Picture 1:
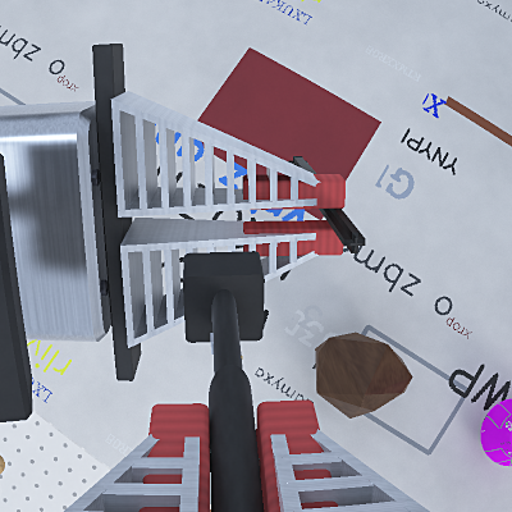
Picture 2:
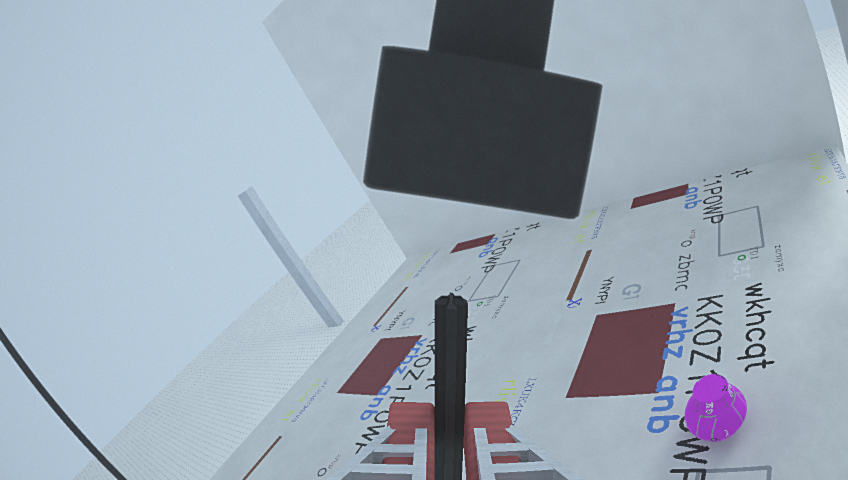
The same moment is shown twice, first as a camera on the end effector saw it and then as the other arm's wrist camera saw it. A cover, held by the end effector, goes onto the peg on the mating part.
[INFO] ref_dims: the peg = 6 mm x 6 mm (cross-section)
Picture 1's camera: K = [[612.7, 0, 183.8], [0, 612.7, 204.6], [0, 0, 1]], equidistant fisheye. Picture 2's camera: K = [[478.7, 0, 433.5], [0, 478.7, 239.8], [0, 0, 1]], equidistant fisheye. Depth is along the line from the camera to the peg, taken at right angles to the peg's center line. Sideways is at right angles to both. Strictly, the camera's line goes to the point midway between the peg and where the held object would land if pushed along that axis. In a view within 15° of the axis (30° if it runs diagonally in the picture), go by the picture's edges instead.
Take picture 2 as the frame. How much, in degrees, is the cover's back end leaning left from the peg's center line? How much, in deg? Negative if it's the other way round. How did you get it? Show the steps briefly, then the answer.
Leading end at [466, 188]
10 mm back along its center line: [483, 79]
If it were straight, that would be at [467, 77]
The difference has a component of 16.7 px right
At about 11.24 px/mm, that's 16.7 / 11.24 = 1.5 mm
Its back end leans asin(1.5 / 10) = 9° that way, so its leading end points left
So: -9

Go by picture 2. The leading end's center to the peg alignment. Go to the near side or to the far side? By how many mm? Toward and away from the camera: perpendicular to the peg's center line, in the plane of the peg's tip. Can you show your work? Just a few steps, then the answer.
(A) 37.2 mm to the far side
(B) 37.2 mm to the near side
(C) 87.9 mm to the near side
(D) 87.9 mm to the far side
Picture 2: leading end at [466, 188], peg at [451, 296]
Picture 1: leading end at [222, 284], peg at [356, 244]
Let g be the gap along the axis, d the offset away from picture 2's camera, and s the offset to the right in picture 2
s ≈ 1.7 mm
In picture 2 it looks 9.7 mm out along the axis: 0.93 g + 0.36 d = 9.7
In picture 1 it looks -29.7 mm across the axis (right is positive): 0.77 d - 0.64 s = -29.7
Solving: g = 24.8 mm, d = -37.2 mm
So: A

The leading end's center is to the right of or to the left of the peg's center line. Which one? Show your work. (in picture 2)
Leading end at [466, 188], peg at [451, 296]
Gap along the axis ≈ 25.0 mm
Pushed straight on, it lands at [461, 418]
Its miss has a component of 11.6 px right
Scale that way ≈ 6.97 px/mm
Offset = 11.6 / 6.97 = 1.7 mm
So: right

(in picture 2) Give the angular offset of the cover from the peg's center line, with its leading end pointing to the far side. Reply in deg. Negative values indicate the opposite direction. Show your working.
If it were straight, the cover would be seen about 82° from end-on
It's seen about 83° from end-on
Its back end leans 83 - 82 = 1° to the far side, so its leading end points to the near side
So: -1

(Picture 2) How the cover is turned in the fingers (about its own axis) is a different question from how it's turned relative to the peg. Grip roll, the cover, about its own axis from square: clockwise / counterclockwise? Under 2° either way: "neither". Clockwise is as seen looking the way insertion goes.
neither
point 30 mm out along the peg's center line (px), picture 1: [386, 287]
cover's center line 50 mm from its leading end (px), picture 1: [233, 444]
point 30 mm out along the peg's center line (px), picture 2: [452, 125]
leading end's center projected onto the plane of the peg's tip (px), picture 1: [219, 248]

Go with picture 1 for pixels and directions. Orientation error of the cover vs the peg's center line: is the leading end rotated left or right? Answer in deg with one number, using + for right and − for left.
3

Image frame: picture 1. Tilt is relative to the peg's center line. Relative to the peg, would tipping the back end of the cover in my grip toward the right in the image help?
Yes
